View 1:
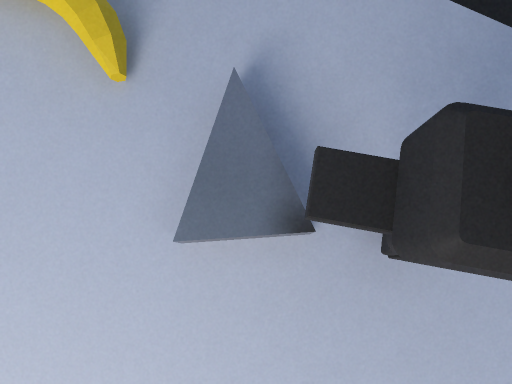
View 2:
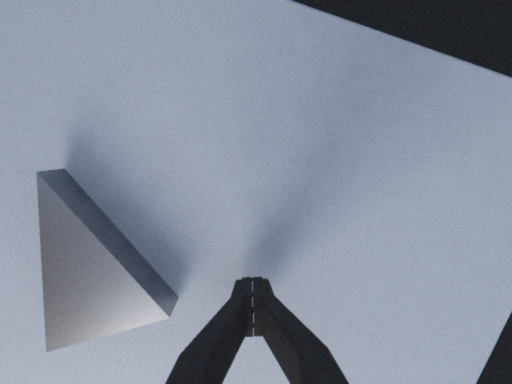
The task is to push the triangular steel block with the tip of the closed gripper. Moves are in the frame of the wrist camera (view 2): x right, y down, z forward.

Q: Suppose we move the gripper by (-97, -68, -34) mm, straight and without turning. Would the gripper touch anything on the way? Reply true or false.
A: false

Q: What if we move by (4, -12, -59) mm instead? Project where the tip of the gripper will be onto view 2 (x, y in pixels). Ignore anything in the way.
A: (261, 323)
